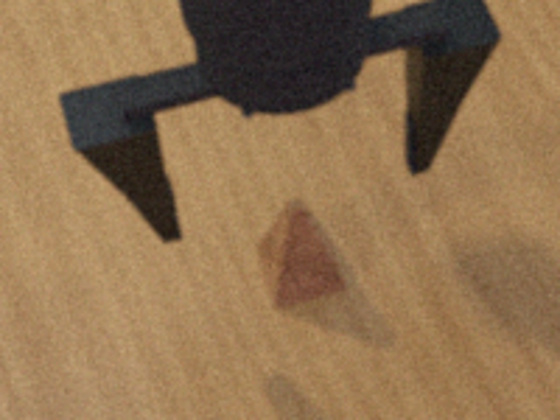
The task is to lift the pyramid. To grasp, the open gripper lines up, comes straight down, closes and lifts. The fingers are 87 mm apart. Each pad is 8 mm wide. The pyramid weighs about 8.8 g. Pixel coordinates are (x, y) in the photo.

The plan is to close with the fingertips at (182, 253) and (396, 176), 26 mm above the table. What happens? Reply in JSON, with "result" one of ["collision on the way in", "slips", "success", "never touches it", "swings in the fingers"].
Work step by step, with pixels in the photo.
Way in: clear.
The fingers overlap it by 12 mm from their tips.
Width at the pads: 14 mm
Once gripped, the pads press on it about 15° from head-on.
Weight: about 8.8 g
Center of mass: (299, 251), 6 mm horizontally from the middle of where it's gripped
The pads can hold that.
Answer: {"result": "success"}
